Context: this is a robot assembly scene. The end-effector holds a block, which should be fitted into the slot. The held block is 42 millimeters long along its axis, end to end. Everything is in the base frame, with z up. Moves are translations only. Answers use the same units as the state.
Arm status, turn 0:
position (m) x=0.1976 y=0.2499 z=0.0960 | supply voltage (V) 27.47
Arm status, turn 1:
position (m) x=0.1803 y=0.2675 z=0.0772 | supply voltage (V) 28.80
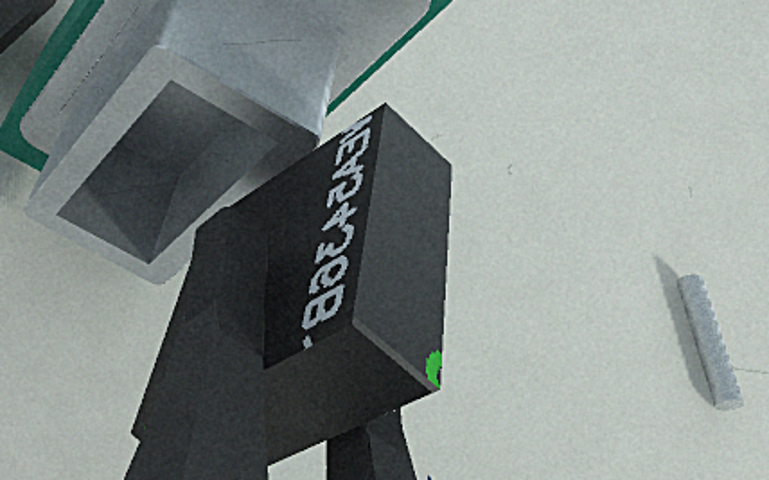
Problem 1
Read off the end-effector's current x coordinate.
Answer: 0.1803 m

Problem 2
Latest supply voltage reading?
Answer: 28.80 V

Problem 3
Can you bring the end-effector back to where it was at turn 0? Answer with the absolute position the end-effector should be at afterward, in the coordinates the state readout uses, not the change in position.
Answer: x=0.1976 y=0.2499 z=0.0960
